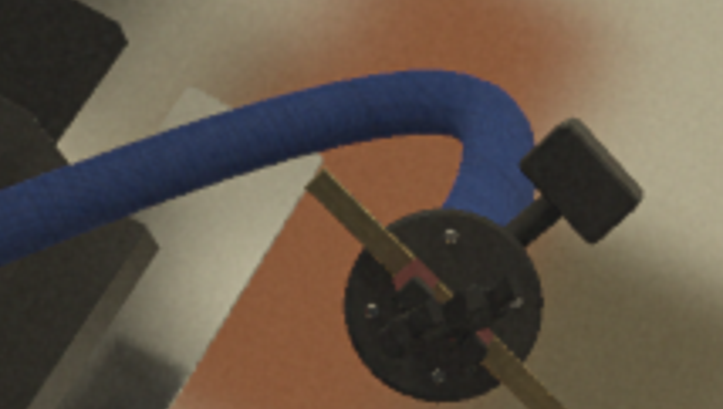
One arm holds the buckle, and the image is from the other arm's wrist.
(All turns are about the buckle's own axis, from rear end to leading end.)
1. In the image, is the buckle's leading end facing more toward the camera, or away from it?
toward
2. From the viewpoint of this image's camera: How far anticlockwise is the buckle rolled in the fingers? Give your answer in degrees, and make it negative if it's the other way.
-25
